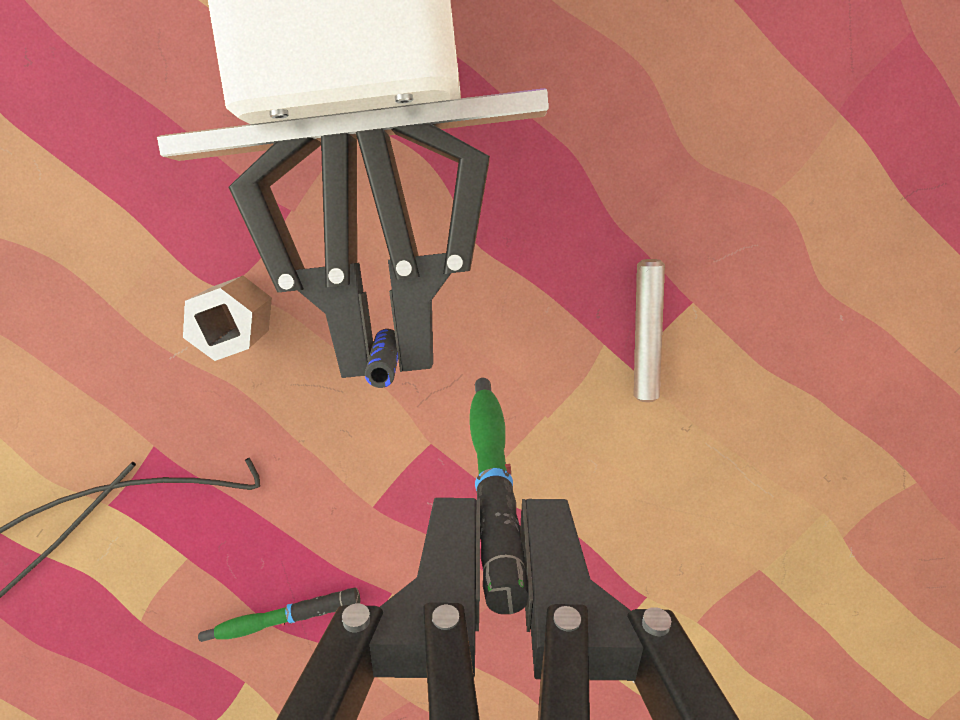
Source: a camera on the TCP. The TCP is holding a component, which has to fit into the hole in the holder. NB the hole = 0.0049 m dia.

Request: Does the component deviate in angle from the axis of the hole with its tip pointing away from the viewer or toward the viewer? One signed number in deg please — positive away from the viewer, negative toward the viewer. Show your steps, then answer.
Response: If it were straight, the component would be seen about 29° from end-on
It's seen about 31° from end-on
Its tail end leans 31 - 29 = 2° away from the viewer, so its tip points toward the viewer
=> -2
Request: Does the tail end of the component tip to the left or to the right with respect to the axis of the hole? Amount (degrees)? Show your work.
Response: Tip at (482, 383)
50 mm back along its center line: (496, 500)
If it were straight, that would be at (488, 495)
The difference has a component of 8.6 px to the right
At about 4.57 px/mm, that's 8.6 / 4.57 = 1.9 mm
Its tail end leans asin(1.9 / 50) = 2° that way, so its tip points to the left
=> 2 deg right
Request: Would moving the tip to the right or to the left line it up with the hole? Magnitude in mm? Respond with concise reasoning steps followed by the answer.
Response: Tip at (482, 383), hole at (379, 375)
Gap along the axis ≈ 4.3 mm
Pushed straight in, it lands at (482, 376)
Its miss has a component of 102.3 px to the right
Scale that way ≈ 3.46 px/mm
Offset = 102.3 / 3.46 = 29.6 mm
=> 29.6 mm left
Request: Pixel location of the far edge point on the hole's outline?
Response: (379, 382)
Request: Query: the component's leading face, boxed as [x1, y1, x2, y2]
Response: [475, 377, 489, 389]
